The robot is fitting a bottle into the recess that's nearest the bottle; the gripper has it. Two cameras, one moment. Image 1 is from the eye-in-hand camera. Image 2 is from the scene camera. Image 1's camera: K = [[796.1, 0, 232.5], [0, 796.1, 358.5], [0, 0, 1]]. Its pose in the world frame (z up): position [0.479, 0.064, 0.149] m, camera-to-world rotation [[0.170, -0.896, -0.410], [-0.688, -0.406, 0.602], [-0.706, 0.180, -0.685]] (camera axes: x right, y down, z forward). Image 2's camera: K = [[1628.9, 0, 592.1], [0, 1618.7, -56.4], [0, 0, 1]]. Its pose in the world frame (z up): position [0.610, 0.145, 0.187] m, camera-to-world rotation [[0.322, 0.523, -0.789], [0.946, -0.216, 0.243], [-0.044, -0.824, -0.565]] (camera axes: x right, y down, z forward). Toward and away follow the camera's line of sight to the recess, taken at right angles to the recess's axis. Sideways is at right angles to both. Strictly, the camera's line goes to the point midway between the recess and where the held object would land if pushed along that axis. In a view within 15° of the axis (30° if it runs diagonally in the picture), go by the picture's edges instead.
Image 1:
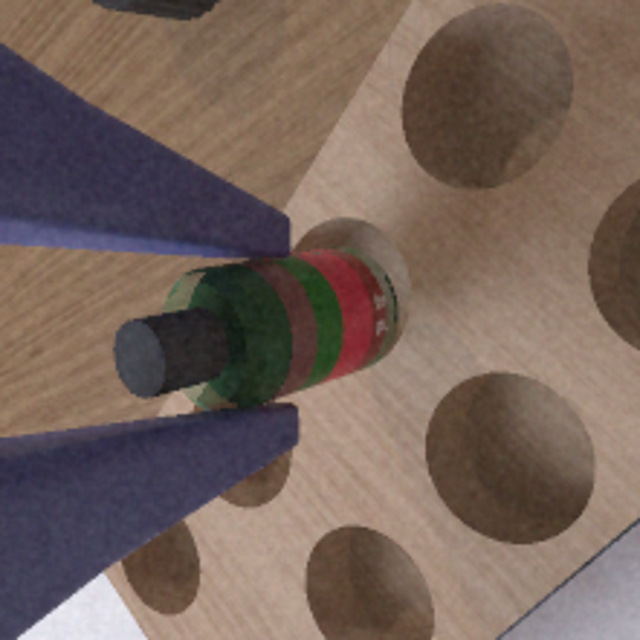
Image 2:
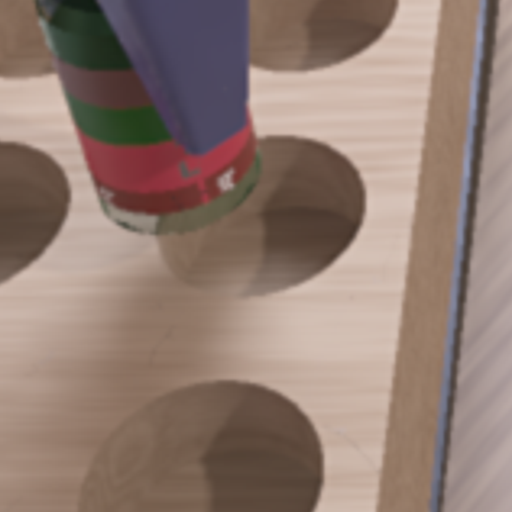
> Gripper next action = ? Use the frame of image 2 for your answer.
Swing the bottle's rear end 6° toward the viewer, pivoting on its leading end. Move the bottle 9 mm to the right. Then push it straight in.
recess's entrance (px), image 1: (342, 294)
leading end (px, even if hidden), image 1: (351, 308)
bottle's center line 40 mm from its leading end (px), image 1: (189, 347)
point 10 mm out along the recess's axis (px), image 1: (312, 297)
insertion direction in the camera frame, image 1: [0.66, -0.10, 0.74]
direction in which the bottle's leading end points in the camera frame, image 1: [0.69, -0.19, 0.70]
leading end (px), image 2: (183, 187)
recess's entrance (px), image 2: (261, 212)
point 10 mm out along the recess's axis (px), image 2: (249, 166)
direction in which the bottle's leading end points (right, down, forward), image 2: [0.06, 0.82, 0.57]
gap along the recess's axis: 11 mm
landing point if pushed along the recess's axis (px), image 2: (199, 237)
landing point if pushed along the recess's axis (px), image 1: (382, 305)
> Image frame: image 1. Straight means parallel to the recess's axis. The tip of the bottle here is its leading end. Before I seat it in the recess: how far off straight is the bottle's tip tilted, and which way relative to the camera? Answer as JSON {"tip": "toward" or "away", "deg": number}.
{"tip": "toward", "deg": 3}
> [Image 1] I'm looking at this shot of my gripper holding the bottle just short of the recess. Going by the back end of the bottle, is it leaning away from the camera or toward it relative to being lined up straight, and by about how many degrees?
Away from the camera, 3°
